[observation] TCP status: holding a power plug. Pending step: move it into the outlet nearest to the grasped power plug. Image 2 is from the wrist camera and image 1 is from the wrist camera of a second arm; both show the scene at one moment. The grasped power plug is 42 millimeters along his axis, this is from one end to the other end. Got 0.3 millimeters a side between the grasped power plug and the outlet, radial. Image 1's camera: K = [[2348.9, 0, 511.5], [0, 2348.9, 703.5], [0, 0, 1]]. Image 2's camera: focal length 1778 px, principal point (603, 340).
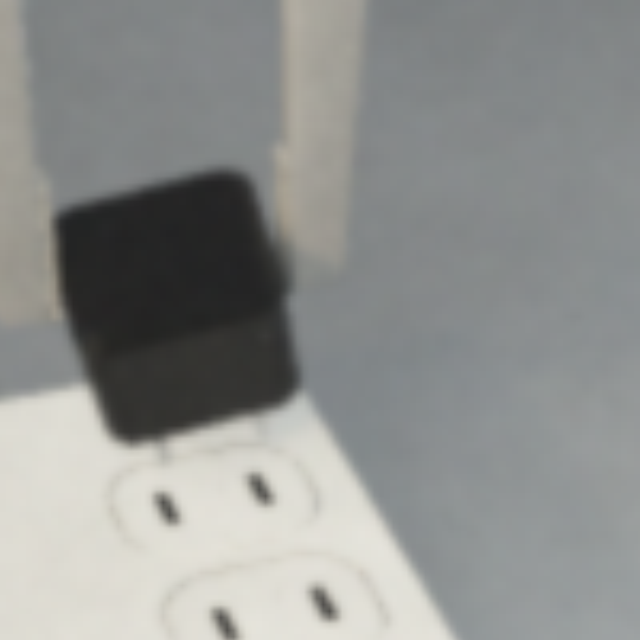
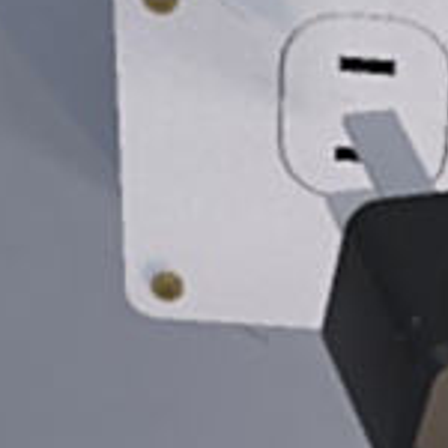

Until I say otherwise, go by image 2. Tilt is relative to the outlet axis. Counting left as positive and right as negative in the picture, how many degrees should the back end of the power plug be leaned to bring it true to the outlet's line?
24°
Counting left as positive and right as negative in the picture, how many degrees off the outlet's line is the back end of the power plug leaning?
-24°
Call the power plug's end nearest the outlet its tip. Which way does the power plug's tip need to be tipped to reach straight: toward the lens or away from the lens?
Away from the lens, by 13°.
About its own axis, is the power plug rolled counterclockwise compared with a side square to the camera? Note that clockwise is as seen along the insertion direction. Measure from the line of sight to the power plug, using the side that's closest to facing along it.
No
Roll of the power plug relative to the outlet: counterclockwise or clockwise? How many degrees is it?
Clockwise, 6°
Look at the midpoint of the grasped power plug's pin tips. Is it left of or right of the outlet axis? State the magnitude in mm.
0 mm
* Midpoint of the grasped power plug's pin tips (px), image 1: (210, 431)
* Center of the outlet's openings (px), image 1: (213, 499)
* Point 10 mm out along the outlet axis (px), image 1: (210, 436)
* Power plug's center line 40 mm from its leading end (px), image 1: (164, 263)
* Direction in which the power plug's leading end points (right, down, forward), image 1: [0.01, 0.36, 0.93]
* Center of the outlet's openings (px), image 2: (364, 111)
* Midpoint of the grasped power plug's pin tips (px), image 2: (357, 153)
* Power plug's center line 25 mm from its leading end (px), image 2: (433, 303)
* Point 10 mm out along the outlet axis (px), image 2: (360, 151)
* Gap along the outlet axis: 11 mm
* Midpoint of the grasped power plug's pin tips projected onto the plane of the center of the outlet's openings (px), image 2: (362, 111)
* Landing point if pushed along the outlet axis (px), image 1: (212, 497)
